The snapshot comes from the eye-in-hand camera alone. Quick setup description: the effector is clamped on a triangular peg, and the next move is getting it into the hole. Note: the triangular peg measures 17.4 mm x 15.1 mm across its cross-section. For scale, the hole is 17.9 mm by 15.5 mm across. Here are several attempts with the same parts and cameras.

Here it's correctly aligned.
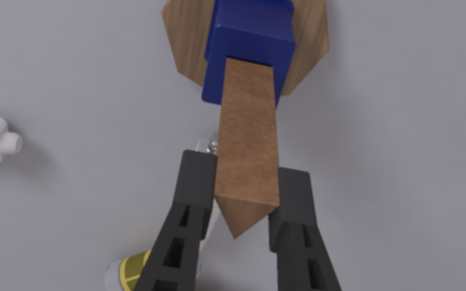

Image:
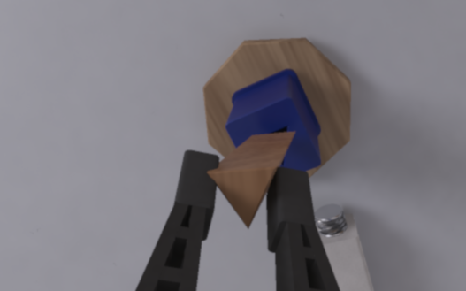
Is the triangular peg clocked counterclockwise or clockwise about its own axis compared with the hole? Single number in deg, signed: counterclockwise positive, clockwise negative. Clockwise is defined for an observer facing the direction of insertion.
-18
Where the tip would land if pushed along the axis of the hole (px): [275, 138]

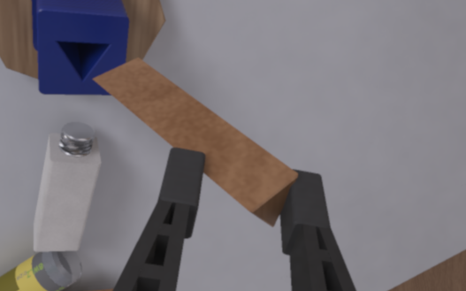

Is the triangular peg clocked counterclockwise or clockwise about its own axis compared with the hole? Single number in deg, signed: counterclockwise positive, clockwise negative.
+16
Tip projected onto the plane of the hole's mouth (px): [111, 53]

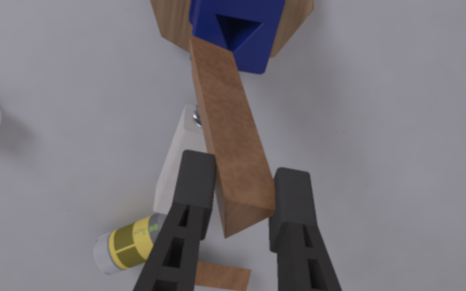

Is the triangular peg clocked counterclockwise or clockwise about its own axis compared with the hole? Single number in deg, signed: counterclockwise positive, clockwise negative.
-18
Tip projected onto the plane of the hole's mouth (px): [204, 41]

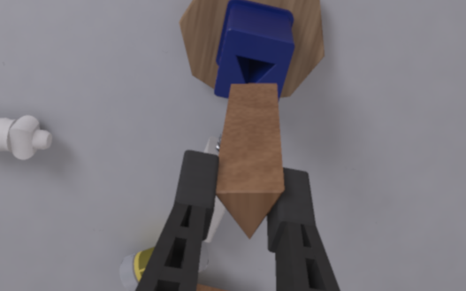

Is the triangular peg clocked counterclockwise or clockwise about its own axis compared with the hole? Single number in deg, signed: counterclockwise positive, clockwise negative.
+15
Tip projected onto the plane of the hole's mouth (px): [254, 64]
